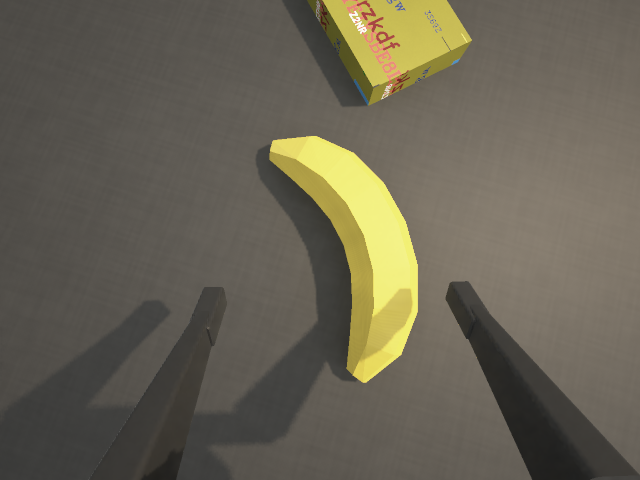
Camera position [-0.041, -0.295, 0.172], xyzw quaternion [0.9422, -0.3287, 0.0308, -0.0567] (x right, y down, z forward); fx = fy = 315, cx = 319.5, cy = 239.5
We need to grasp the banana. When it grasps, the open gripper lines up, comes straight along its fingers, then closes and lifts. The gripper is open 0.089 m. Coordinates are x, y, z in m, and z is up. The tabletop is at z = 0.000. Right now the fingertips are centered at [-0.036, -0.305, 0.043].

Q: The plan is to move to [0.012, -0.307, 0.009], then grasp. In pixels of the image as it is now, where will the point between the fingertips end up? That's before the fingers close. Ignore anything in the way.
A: [406, 236]

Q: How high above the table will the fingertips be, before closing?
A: 0.009 m

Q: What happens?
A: It's held firmly, and lifts cleanly.
